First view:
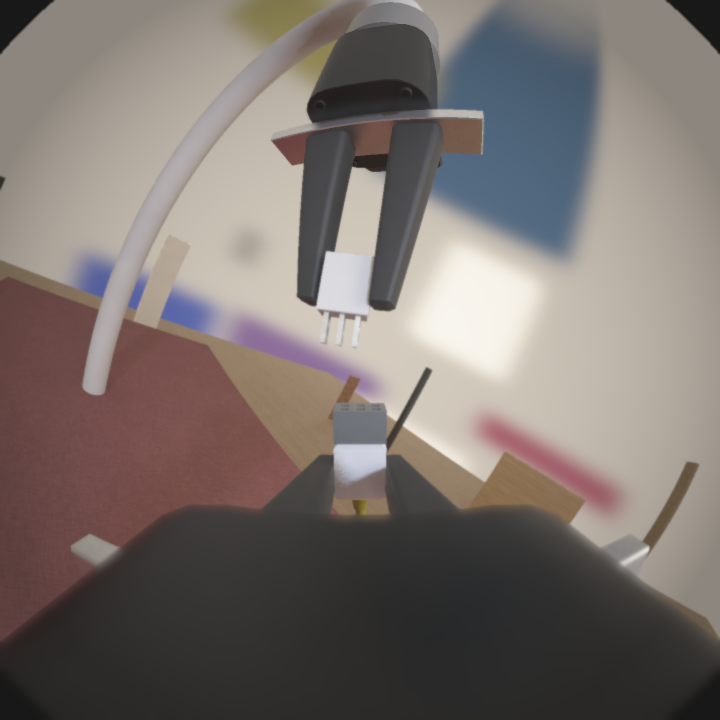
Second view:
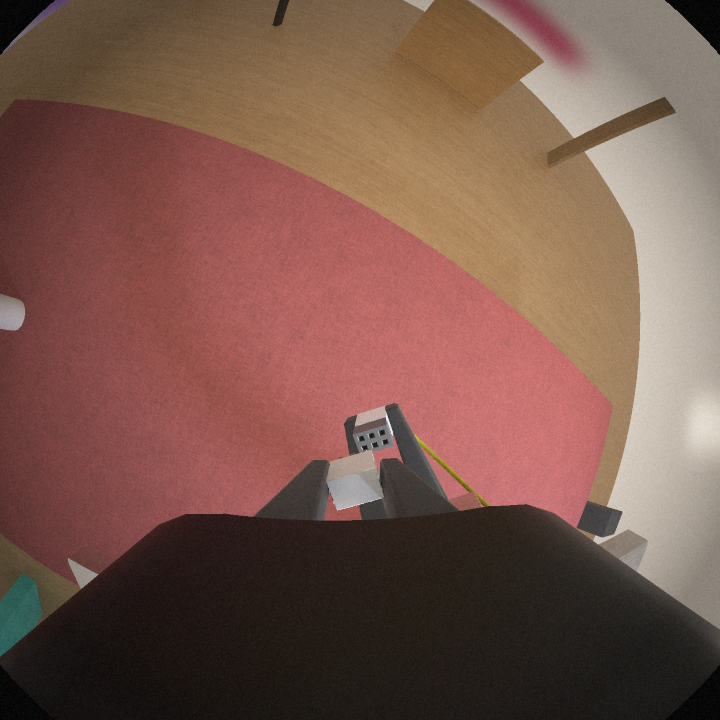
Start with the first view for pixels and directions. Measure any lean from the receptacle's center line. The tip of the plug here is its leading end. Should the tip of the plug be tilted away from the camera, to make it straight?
Yes
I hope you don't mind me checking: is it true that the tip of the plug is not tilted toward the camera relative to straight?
No
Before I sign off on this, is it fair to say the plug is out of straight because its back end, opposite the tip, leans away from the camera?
Yes
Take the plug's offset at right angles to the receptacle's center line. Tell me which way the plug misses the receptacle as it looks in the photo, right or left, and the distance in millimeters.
Left, 7 millimeters
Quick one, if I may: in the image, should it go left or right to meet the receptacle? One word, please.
right
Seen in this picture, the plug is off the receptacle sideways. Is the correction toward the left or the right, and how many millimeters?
Toward the right, 7 mm
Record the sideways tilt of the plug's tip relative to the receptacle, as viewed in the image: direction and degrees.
Left, 8°
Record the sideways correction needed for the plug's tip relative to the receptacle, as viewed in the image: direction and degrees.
Right, 8°
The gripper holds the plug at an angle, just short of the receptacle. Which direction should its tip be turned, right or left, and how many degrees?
Right, 8 degrees
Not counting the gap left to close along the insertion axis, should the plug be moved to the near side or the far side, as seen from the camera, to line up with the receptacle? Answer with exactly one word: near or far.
near
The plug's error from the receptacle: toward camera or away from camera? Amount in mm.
Away from camera, 2 mm.
